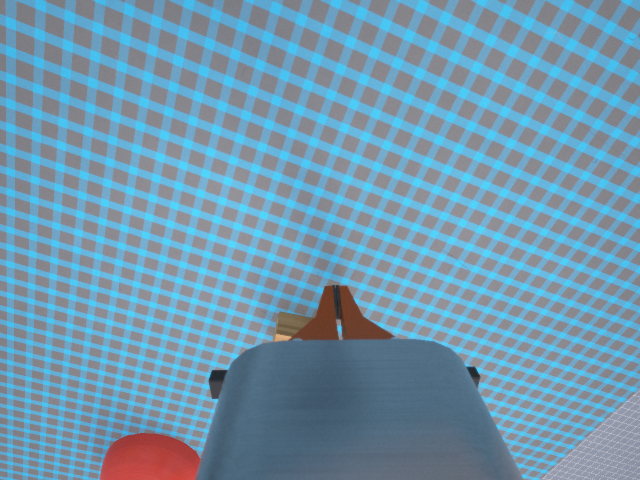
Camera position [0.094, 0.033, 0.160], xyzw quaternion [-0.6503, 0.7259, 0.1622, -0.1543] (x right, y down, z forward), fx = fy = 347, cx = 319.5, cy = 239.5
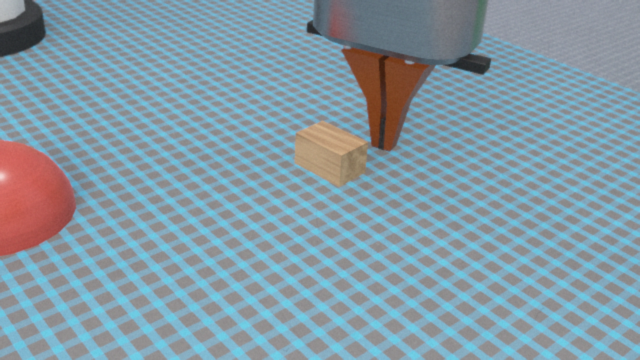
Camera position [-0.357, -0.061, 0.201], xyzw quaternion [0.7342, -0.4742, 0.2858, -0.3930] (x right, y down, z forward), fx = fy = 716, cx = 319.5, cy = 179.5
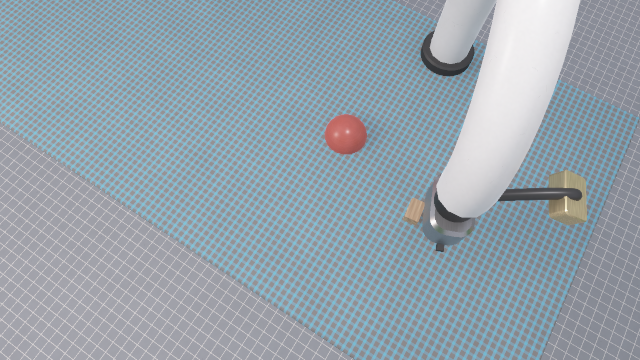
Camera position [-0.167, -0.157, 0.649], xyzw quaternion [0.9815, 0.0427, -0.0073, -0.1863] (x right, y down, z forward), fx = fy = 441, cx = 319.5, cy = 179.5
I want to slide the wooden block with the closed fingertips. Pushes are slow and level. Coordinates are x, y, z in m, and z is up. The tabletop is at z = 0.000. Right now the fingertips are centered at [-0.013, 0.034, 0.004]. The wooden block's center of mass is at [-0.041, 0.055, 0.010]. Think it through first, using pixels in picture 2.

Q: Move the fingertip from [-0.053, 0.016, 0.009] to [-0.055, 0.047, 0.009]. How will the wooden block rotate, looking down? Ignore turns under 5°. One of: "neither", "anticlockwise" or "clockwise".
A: Center of mass: [330, 152]
Path: [393, 182] to [335, 170]
Looking along the push, its line passes 0.015 m left of the center of mass.
Pushing on the left turns it clockwise.
Answer: clockwise
